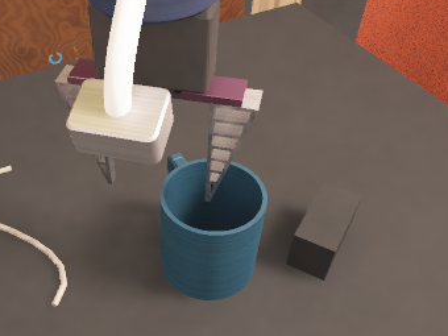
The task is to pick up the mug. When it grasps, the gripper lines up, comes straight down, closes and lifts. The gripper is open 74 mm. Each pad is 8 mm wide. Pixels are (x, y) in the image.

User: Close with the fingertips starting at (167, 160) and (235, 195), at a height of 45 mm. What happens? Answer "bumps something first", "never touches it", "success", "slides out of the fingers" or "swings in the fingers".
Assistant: bumps something first
